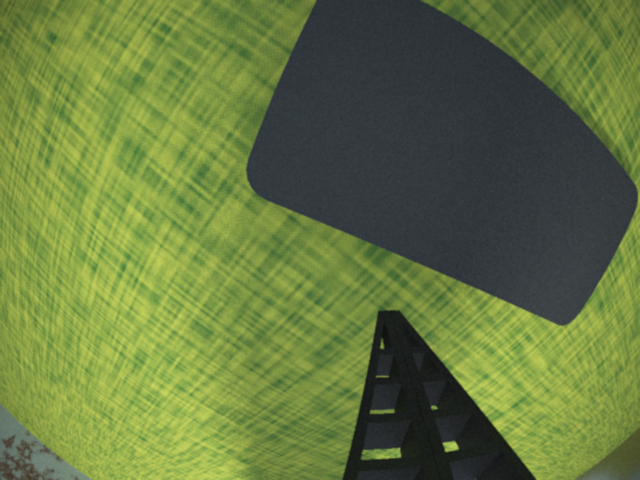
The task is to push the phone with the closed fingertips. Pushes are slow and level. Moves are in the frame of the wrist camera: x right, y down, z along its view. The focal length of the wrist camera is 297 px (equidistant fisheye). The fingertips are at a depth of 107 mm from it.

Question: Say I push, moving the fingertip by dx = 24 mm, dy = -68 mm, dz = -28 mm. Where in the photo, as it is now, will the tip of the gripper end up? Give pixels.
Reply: [475, 115]

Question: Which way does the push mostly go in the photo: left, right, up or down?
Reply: up

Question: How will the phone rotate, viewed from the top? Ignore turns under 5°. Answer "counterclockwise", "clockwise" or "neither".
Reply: clockwise
